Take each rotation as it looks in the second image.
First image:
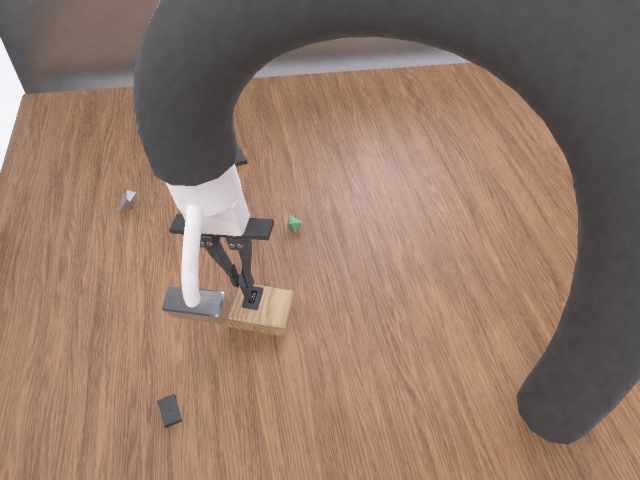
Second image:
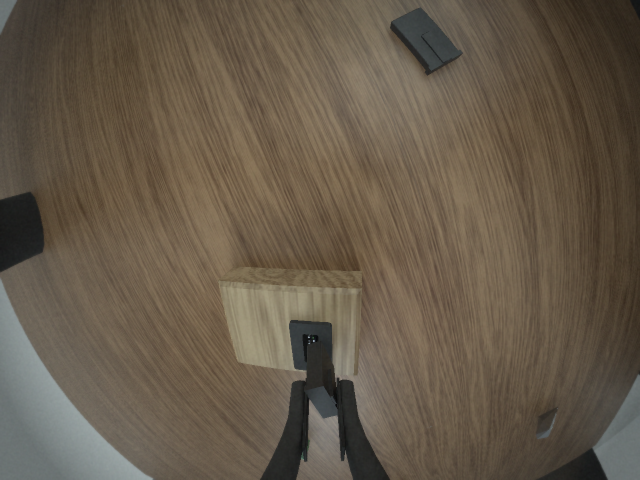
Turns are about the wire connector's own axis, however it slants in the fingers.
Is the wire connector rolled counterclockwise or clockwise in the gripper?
counterclockwise
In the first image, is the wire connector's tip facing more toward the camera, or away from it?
away
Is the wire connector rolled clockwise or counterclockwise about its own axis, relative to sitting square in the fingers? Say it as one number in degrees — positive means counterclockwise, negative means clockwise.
20
